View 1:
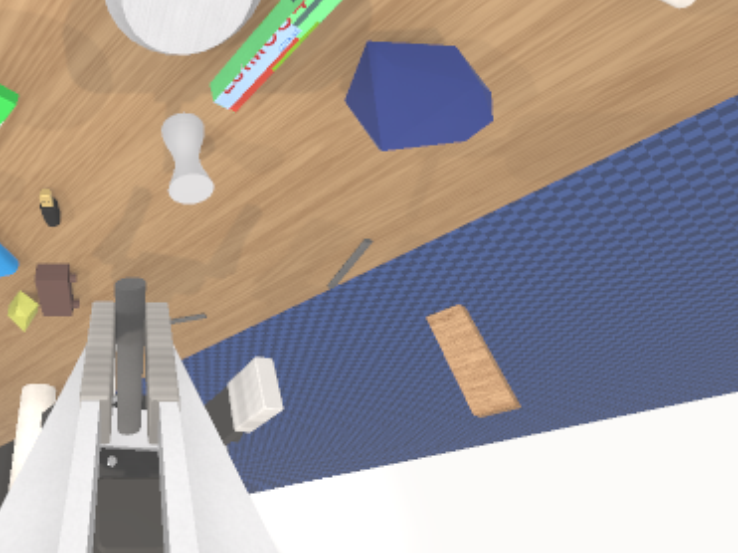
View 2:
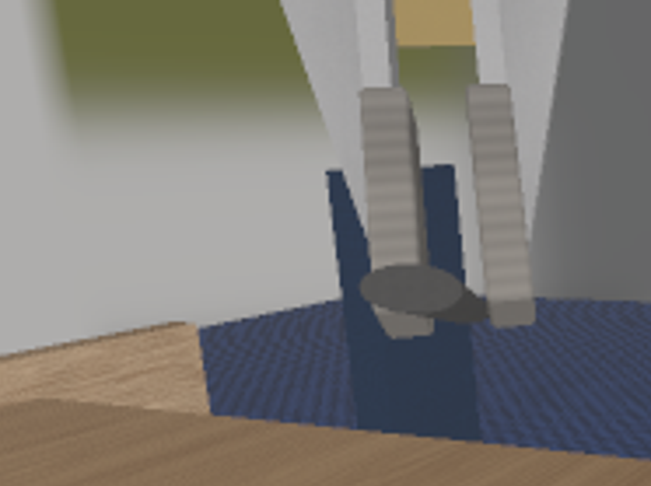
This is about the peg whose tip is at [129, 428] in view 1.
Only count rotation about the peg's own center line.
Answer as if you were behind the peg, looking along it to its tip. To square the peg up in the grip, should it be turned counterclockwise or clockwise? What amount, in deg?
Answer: clockwise, 8°
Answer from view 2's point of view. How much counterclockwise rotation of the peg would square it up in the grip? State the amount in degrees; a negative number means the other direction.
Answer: +8
